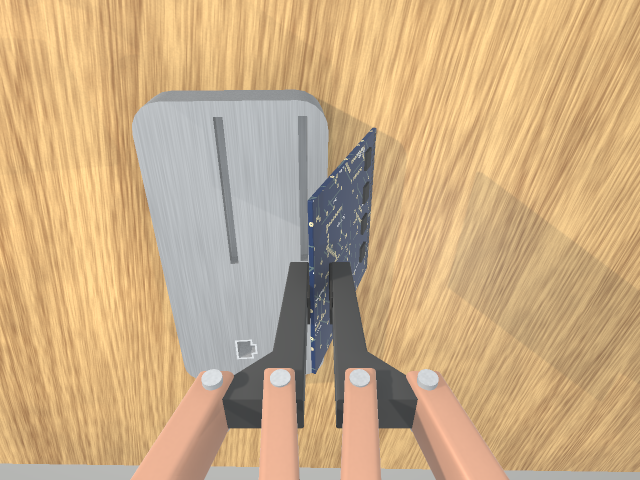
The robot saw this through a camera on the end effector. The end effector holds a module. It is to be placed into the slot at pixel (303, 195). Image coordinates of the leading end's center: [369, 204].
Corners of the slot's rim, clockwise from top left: [297, 115], [307, 115], [308, 260], [300, 261]
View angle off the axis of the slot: 25°
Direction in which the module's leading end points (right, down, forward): [0.36, -0.50, 0.79]
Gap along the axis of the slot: 7 mm
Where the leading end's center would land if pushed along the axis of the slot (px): [366, 197]
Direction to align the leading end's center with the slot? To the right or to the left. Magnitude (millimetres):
Left, 27 mm
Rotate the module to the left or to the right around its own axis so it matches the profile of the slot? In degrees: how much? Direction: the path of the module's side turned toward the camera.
Right, 1°
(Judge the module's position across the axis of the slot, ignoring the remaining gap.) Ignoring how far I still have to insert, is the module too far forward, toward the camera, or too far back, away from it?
It's too far back.
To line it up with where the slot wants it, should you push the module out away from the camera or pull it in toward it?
Pull in
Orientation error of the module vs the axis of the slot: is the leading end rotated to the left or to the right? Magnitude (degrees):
Right, 25°
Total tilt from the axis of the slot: 26°
